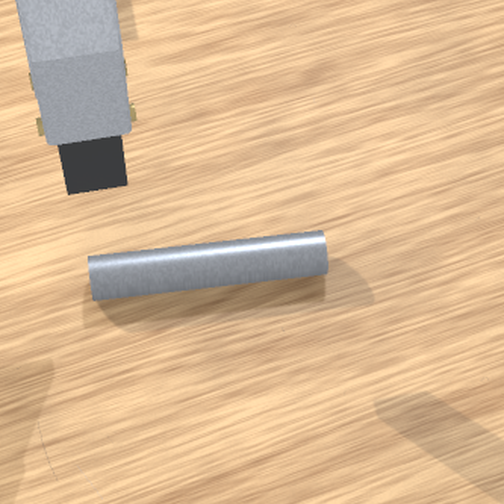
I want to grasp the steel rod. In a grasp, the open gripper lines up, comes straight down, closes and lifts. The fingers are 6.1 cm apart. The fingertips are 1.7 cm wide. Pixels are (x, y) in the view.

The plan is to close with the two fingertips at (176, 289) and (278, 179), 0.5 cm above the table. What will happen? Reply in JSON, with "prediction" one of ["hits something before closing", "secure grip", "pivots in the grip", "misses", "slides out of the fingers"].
{"prediction": "hits something before closing"}
